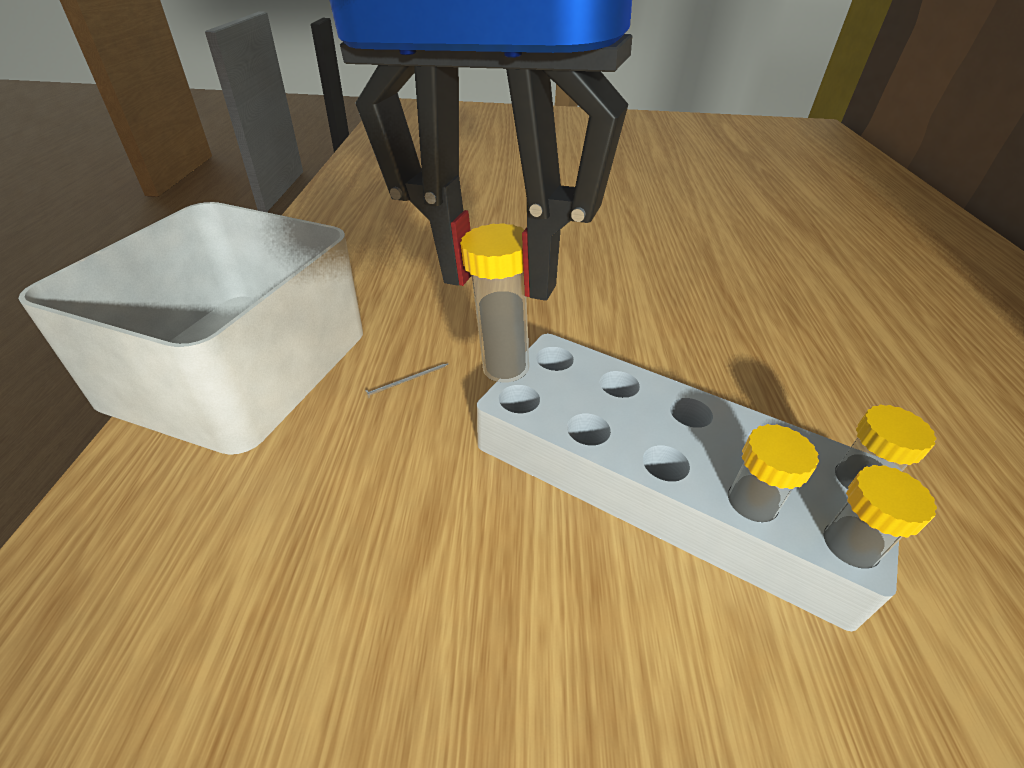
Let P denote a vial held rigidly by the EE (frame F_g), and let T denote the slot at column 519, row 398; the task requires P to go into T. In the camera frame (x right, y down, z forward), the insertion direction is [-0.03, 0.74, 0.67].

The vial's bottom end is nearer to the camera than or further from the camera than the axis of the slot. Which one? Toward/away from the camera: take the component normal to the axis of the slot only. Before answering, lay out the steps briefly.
Tip at [506, 368], slot at [519, 398]
Gap along the axis ≈ 38.2 mm
Pushed straight in, it lands at [504, 423]
Its miss has a component of 25.9 px nearer to the camera
Scale that way ≈ 1.31 px/mm
Offset = 25.9 / 1.31 = 19.8 mm
Final answer: Nearer
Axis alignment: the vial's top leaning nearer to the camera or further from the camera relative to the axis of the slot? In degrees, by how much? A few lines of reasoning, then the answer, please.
If it were straight, the vial would be seen about 50° from end-on
It's seen about 50° from end-on
Its top leans 50 - 50 = 0°
Final answer: 0°
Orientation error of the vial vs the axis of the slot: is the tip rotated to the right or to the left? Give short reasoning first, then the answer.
Tip at [506, 368]
50 mm back along its center line: [498, 276]
If it were straight, that would be at [509, 276]
The difference has a component of 10.7 px to the left
At about 2.41 px/mm, that's 10.7 / 2.41 = 4.4 mm
Its top leans asin(4.4 / 50) = 5° that way, so its tip points to the right
Final answer: Right
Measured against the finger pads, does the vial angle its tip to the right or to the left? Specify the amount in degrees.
0°
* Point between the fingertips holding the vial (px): [499, 284]
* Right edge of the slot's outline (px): [540, 399]
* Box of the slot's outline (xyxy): [498, 384, 540, 413]
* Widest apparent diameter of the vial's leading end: 42 px
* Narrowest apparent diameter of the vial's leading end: 27 px
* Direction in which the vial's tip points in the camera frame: [0.05, 0.74, 0.67]
